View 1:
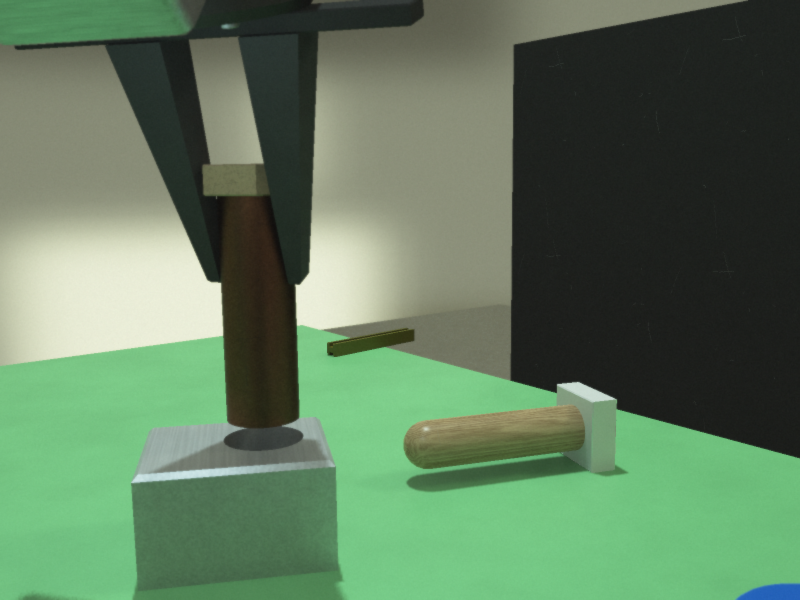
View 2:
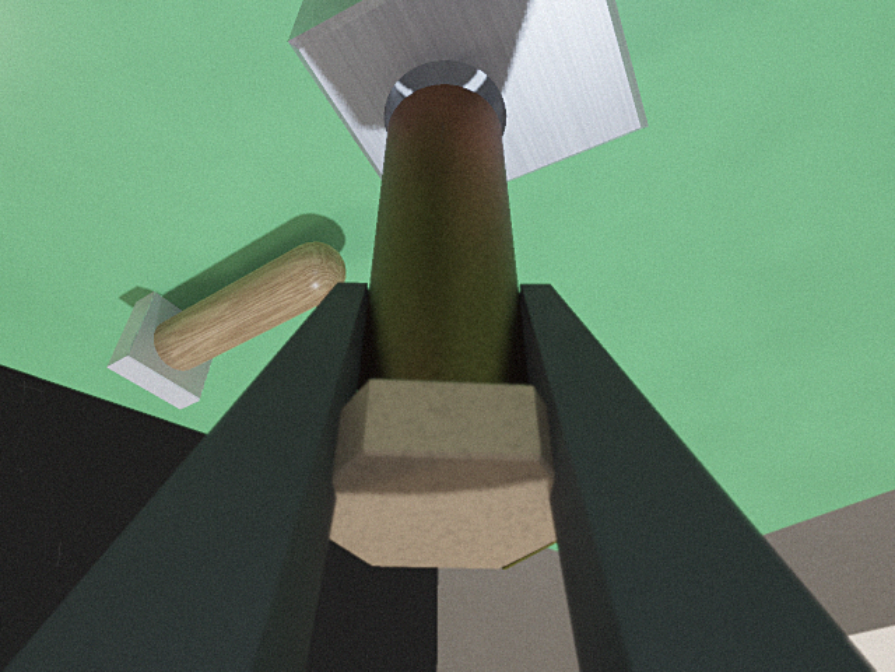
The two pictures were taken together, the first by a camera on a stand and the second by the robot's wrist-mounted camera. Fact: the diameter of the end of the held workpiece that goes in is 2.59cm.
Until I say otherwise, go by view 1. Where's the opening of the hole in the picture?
[263, 437]
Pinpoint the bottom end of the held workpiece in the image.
[263, 417]
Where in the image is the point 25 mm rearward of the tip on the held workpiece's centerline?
[261, 349]
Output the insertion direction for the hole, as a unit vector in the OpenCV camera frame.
[0.01, 0.99, 0.15]
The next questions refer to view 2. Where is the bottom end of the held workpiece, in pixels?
[444, 139]
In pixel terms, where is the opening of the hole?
[445, 120]
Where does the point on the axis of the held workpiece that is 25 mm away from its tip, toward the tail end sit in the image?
[444, 208]
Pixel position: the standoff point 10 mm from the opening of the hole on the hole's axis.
[445, 144]
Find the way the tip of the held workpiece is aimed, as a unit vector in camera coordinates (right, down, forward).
[0.00, -0.76, 0.65]
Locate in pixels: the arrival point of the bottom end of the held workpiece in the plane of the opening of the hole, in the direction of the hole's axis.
[444, 121]
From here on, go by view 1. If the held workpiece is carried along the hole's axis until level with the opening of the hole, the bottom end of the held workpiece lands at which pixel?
[264, 437]
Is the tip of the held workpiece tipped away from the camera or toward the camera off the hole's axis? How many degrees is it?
0 deg
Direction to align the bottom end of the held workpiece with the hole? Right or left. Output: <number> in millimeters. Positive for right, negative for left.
0
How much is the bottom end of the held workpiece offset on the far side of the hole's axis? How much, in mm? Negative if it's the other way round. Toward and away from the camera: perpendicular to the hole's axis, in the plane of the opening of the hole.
0
